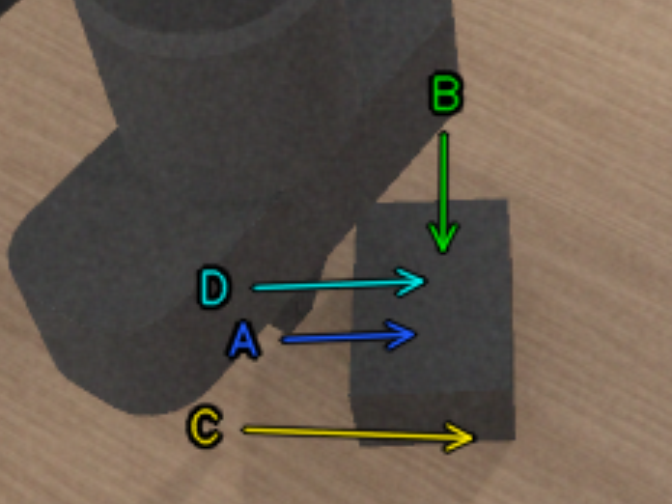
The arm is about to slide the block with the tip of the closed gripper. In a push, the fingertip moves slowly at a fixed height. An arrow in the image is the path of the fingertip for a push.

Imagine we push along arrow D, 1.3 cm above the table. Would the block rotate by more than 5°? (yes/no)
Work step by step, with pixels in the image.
The push goes from (254, 287) to (421, 281).
In the image, it goes mostly right.
The center of mass is at (435, 320).
The push's line passes above the center of mass.
Pushing right, above the center of mass, turns it clockwise.
Answer: yes
